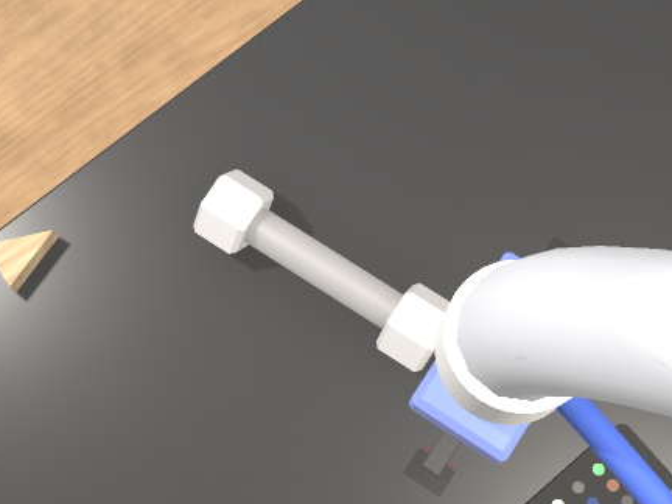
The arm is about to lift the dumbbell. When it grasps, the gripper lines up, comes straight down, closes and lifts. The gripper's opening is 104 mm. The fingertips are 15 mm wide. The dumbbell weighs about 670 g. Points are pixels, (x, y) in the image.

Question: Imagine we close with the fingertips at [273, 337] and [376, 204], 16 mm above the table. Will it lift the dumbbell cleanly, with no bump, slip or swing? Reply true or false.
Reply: true
